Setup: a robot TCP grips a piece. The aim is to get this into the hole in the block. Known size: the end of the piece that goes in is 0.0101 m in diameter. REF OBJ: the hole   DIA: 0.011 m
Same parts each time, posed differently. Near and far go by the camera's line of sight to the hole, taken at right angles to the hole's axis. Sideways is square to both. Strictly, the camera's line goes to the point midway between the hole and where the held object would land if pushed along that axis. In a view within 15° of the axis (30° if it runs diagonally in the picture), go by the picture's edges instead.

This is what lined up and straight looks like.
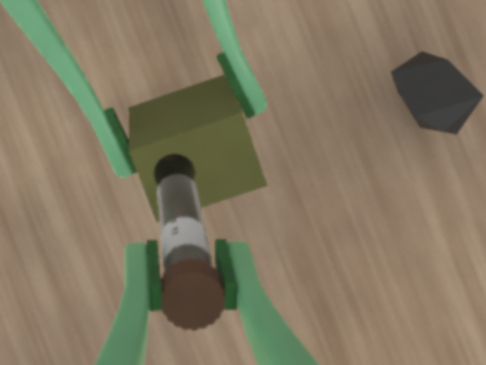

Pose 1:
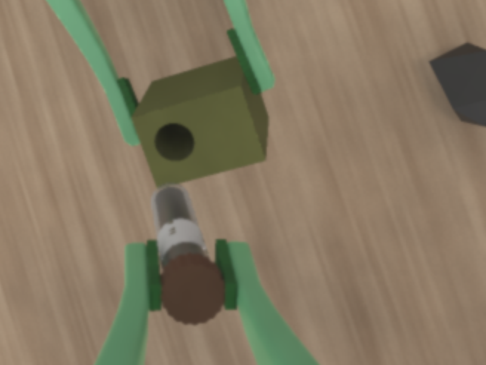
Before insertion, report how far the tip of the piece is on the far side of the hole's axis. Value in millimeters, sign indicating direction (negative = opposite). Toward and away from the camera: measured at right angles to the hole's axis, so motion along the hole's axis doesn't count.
+7.2

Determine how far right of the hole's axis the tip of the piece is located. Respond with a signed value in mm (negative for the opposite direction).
+4.1

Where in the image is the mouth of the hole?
(174, 142)

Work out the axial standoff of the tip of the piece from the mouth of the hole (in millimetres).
20.4 mm

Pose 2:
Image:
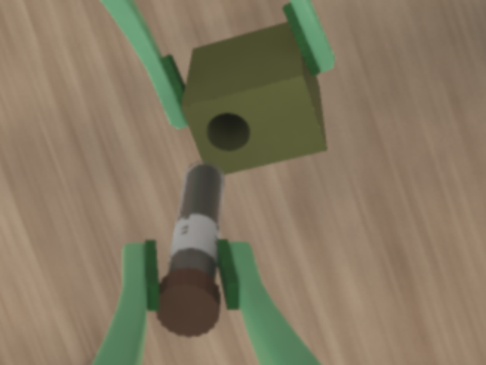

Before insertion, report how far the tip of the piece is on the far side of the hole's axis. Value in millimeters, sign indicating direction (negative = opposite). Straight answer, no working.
+8.6

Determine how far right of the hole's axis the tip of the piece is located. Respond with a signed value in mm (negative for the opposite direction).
-4.7

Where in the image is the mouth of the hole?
(228, 132)

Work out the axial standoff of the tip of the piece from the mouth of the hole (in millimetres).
8.3 mm

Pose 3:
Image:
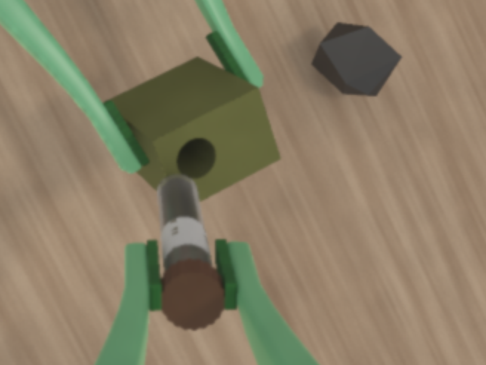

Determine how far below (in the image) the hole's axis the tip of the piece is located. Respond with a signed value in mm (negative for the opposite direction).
+9.5

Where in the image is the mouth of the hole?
(196, 158)

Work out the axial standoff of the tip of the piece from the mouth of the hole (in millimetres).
2.5 mm

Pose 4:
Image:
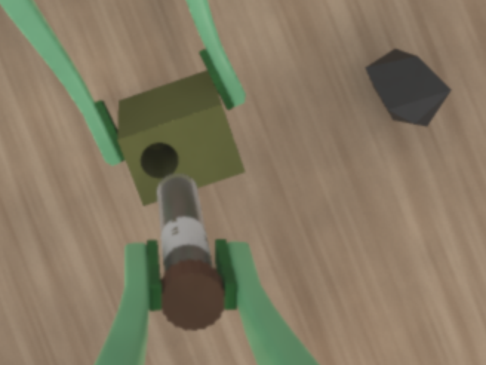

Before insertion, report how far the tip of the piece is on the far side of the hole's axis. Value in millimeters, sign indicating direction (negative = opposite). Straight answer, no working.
-3.4

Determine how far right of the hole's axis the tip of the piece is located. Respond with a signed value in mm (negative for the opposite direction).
+3.7

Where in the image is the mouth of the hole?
(159, 160)

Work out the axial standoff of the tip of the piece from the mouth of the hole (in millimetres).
29.7 mm

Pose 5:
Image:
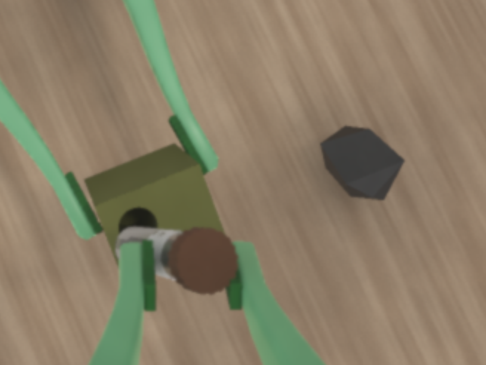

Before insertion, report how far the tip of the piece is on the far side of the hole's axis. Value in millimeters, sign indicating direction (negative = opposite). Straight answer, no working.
-2.6

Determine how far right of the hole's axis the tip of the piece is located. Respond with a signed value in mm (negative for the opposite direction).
-3.4

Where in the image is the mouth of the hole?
(138, 226)

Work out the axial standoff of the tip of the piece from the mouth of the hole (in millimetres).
21.6 mm

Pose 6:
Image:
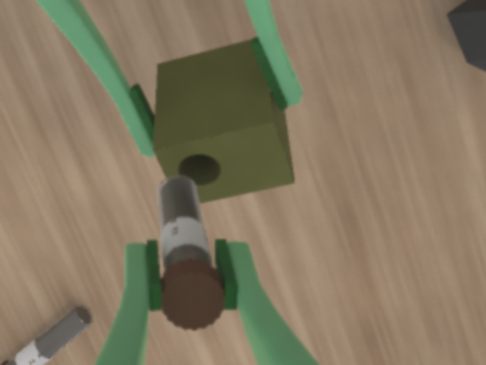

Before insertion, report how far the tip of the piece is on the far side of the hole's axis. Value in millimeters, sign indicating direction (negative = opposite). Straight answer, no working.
+0.3

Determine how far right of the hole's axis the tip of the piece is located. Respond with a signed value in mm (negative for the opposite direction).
-5.7

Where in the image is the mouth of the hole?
(199, 170)

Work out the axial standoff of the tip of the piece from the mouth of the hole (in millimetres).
7.3 mm

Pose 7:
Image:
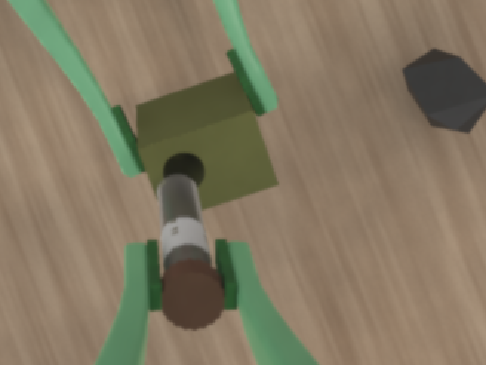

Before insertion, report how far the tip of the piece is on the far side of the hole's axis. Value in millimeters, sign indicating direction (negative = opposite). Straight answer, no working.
+1.6

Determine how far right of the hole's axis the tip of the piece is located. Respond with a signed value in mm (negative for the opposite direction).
-2.5

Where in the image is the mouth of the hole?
(183, 172)

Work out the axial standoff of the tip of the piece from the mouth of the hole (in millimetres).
7.5 mm
